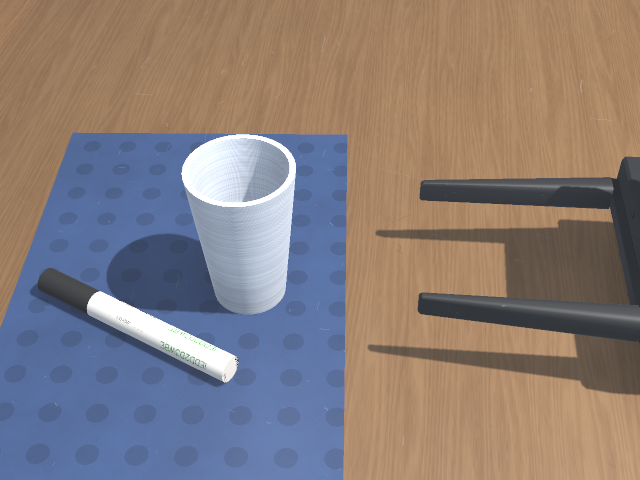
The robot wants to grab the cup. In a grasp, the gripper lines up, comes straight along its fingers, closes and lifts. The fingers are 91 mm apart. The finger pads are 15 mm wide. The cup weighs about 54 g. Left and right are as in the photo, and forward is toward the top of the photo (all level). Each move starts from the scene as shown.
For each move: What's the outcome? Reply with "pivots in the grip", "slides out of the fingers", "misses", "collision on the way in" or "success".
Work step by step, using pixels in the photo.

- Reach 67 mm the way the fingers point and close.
Open fingertips: (298, 292) and (313, 187)
Their height above the table: 45 mm
Way in: clear.
Between the pads: nothing. They close 9 mm short of it.
Answer: misses

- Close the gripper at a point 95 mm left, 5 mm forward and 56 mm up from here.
Open fingertips: (240, 220) and (264, 116)
Their height above the table: 101 mm
Way in: clear.
The fingers overlap it by 23 mm from their tips.
Width at the pads: 60 mm
Once gripped, the pads press on it about 20° from head-on.
Weight: about 54 g
Center of mass: (245, 233)
The pads can hold that.
Answer: success

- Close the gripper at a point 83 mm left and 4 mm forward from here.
Open fingertips: (269, 296) and (287, 190)
Their height above the table: 45 mm
Way in: clear.
The fingers overlap it by 7 mm from their tips.
They meet a corner or a slope.
That's too steep for friction to hold.
Answer: slides out of the fingers
